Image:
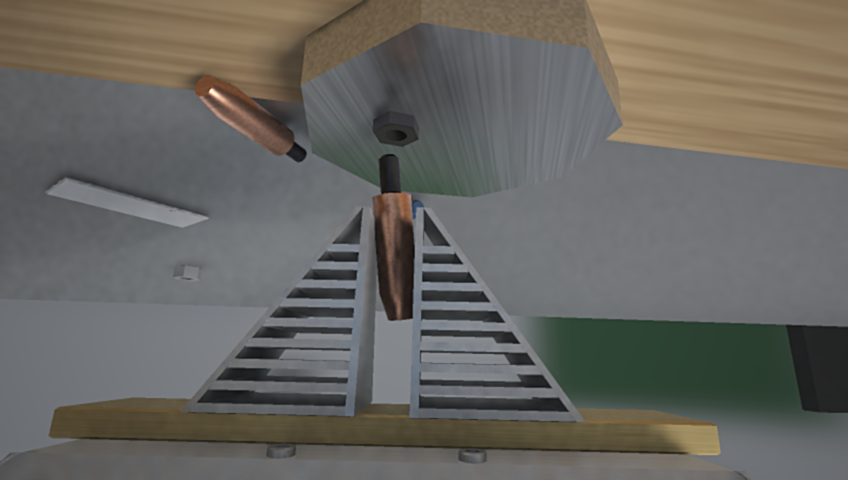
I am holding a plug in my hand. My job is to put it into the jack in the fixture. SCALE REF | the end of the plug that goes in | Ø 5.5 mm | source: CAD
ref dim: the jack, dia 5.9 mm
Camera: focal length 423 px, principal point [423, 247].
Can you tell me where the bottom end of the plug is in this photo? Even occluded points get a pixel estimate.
[388, 156]
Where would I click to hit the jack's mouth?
[396, 135]
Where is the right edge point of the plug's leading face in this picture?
[395, 155]
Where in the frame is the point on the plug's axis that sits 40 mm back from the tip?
[399, 307]
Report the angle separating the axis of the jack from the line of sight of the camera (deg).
60°
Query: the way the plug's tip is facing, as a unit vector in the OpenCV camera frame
[-0.08, -0.99, 0.07]
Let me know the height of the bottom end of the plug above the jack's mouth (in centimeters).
0.59 cm
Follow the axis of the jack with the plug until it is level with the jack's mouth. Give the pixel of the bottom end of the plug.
[389, 136]
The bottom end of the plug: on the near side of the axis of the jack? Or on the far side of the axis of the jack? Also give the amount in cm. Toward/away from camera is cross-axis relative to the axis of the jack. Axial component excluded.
Far side, 0.06 cm
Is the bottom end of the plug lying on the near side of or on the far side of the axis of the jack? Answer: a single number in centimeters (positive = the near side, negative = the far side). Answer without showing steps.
-0.06
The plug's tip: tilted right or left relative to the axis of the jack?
Left
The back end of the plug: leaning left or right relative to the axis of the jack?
Right
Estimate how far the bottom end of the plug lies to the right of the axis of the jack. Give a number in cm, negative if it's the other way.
-0.17
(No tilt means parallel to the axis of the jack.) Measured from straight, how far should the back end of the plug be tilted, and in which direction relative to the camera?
10°, toward the camera
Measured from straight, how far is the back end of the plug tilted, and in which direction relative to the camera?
10°, away from the camera
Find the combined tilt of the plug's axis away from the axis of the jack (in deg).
12°
